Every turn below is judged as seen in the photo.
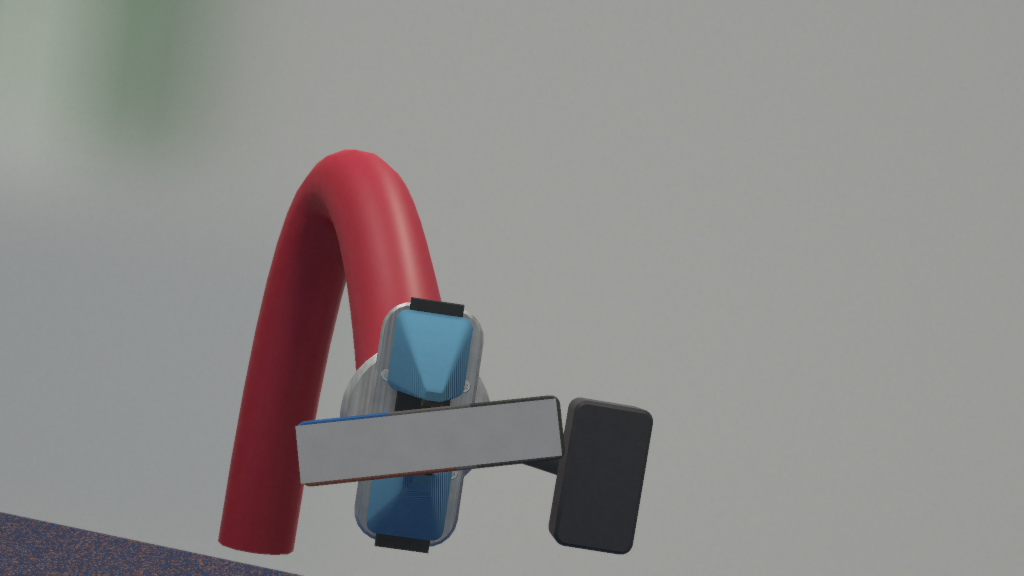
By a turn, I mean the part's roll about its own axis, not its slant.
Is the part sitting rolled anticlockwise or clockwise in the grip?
Anticlockwise
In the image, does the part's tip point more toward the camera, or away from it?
Toward
